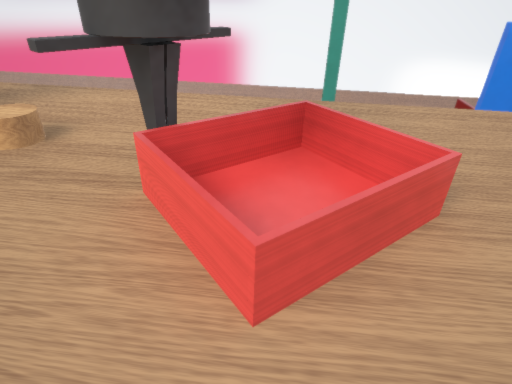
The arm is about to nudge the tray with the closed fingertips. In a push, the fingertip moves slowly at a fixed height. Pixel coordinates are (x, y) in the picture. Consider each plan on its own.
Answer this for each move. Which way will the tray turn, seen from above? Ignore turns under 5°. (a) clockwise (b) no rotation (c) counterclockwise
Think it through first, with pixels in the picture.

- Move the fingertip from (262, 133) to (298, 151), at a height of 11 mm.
Center of mass: (287, 184)
Looking along the push, its line passes 48 mm left of the center of mass.
Pushing on the left turns it clockwise.
Answer: a

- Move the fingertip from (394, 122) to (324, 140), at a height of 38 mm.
Center of mass: (287, 184)
Looking along the push, its line passes 1 mm right of the center of mass.
That leaves almost no lever to turn it.
Answer: b

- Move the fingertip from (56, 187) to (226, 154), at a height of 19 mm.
Center of mass: (287, 184)
Looking along the push, its line passes 51 mm left of the center of mass.
Pushing on the left turns it clockwise.
Answer: a

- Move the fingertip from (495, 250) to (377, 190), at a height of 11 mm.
Center of mass: (287, 184)
Looking along the push, its line passes 49 mm right of the center of mass.
Pushing on the right turns it counterclockwise.
Answer: c

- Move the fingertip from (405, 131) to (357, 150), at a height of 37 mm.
Center of mass: (287, 184)
Looking along the push, its line passes 23 mm left of the center of mass.
Pushing on the left turns it clockwise.
Answer: a

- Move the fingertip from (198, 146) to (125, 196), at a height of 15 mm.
Center of mass: (287, 184)
Looking along the push, its line passes 82 mm right of the center of mass.
Pushing on the right turns it counterclockwise.
Answer: c
